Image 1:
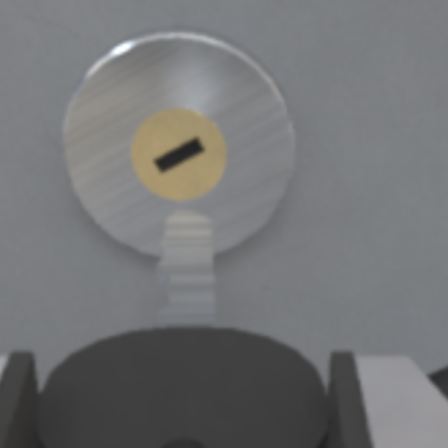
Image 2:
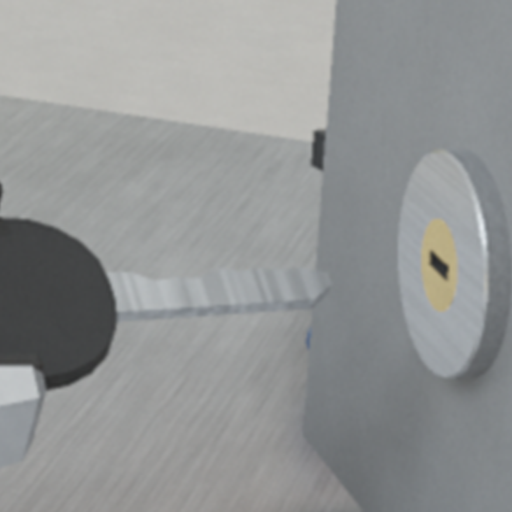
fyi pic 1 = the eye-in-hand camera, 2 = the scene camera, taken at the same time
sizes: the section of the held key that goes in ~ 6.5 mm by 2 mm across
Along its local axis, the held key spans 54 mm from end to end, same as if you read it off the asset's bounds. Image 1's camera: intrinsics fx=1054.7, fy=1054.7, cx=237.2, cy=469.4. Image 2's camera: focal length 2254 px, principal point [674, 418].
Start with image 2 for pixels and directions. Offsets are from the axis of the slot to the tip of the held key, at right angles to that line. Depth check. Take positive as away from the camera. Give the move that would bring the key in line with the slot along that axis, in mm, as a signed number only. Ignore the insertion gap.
-0.7

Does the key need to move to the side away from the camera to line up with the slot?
No

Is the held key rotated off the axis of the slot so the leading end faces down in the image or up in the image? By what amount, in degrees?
up, 1 deg

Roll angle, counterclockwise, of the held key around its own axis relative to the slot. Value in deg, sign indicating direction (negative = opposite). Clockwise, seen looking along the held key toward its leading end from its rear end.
-28
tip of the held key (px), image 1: [183, 217]
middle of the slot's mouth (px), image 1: [179, 155]
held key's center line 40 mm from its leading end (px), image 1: [184, 405]
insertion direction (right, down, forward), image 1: [-0.02, -0.61, 0.79]
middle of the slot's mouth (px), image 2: [439, 265]
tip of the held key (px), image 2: [327, 283]
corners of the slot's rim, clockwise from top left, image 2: [430, 248], [449, 266], [447, 282], [428, 264]
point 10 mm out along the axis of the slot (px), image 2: [368, 268]
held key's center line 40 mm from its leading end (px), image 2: [16, 303]
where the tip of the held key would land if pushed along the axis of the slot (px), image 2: [437, 278]
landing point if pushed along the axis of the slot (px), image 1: [186, 167]

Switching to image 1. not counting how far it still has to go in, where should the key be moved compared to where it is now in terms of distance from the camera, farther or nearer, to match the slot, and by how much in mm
nearer, 1.6 mm

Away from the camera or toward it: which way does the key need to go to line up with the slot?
toward
